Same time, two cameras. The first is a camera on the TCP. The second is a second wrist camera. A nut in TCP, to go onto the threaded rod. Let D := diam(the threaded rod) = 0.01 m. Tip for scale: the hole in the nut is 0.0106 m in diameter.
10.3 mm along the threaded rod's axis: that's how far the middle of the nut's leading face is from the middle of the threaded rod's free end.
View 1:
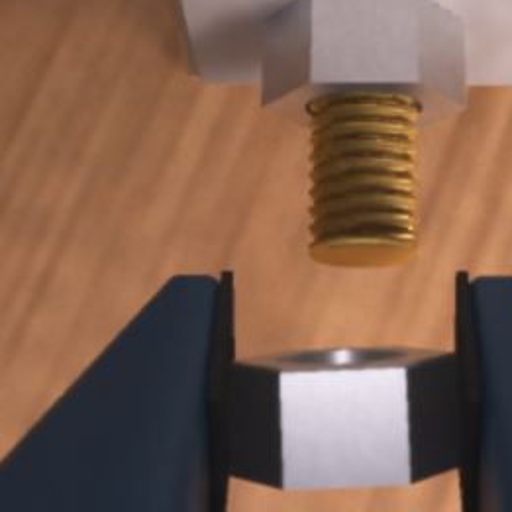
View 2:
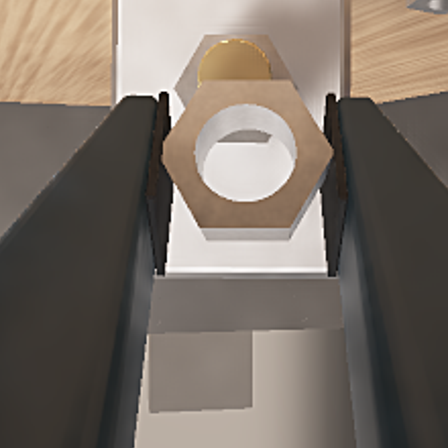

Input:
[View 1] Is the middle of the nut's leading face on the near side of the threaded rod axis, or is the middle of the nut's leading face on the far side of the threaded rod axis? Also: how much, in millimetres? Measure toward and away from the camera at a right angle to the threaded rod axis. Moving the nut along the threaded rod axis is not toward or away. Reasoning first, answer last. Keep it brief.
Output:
Leading end at [342, 356], threaded rod at [364, 257]
Gap along the axis ≈ 10.3 mm
Pushed straight on, it lands at [342, 224]
Its miss has a component of 32.9 px to the near side
Scale that way ≈ 2.59 px/mm
Offset = 32.9 / 2.59 = 12.7 mm
Answer: Near side, 12.7 mm
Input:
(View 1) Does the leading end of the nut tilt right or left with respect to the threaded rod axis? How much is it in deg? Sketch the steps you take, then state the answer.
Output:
Leading end at [342, 356]
10 mm back along its center line: [347, 491]
If it were straight, that would be at [341, 492]
The difference has a component of 5.5 px right
At about 13.06 px/mm, that's 5.5 / 13.06 = 0.4 mm
Its rear end leans asin(0.4 / 10) = 2° that way, so its leading end points left
Answer: Left, 2°
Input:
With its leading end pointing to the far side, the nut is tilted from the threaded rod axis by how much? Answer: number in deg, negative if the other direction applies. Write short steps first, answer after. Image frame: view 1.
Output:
If it were straight, the nut would be seen about 81° from end-on
It's seen about 95° from end-on
Its rear end leans 95 - 81 = 14° to the far side, so its leading end points to the near side
Answer: -14
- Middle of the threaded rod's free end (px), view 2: [234, 75]
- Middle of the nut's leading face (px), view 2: [248, 172]
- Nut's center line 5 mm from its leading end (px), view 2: [246, 161]
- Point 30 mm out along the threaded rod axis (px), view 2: [228, 26]
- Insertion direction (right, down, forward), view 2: [-0.01, 0.00, 1.00]
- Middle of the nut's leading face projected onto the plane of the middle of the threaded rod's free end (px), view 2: [248, 173]
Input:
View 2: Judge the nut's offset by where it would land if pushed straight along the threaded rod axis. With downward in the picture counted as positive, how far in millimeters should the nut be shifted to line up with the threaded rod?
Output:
-12.7 mm
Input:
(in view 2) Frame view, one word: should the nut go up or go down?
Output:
up
